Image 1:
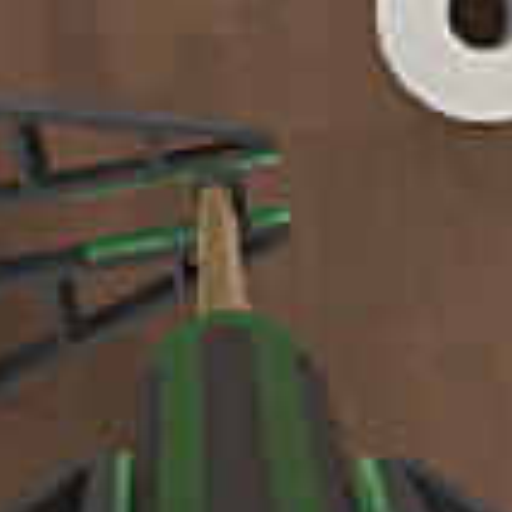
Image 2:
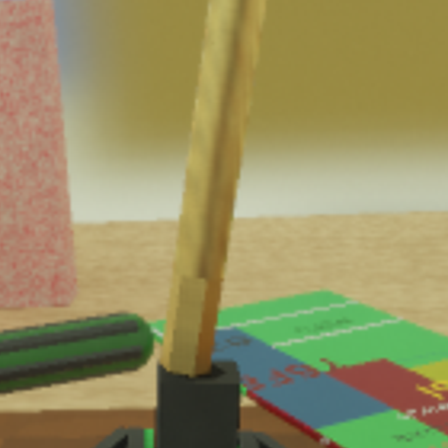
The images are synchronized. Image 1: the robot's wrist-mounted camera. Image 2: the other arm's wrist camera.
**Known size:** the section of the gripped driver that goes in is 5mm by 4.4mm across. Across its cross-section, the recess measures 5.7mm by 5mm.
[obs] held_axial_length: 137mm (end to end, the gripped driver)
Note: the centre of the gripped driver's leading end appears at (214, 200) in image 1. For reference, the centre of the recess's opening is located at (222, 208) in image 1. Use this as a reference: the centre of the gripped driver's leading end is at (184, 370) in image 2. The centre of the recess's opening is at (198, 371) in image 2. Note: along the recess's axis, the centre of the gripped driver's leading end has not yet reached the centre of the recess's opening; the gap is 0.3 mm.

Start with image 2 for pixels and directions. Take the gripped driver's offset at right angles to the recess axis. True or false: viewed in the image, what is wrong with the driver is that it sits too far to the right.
False

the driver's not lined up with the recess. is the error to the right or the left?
to the left

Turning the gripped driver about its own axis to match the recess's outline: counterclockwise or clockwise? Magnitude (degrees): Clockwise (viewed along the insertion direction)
Unclear from this view: somewhere between 8° clockwise and 22° counterclockwise. I'd look again from closer, or from another side.
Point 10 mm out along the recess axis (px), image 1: (223, 219)
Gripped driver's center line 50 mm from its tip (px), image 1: (223, 300)
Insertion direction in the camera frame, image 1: [-0.05, -0.21, 0.98]
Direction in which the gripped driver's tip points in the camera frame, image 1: [-0.06, -0.30, 0.95]
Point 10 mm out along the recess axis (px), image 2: (203, 273)
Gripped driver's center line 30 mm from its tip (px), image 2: (229, 59)
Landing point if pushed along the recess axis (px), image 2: (184, 373)
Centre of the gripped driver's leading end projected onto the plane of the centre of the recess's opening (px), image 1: (214, 199)
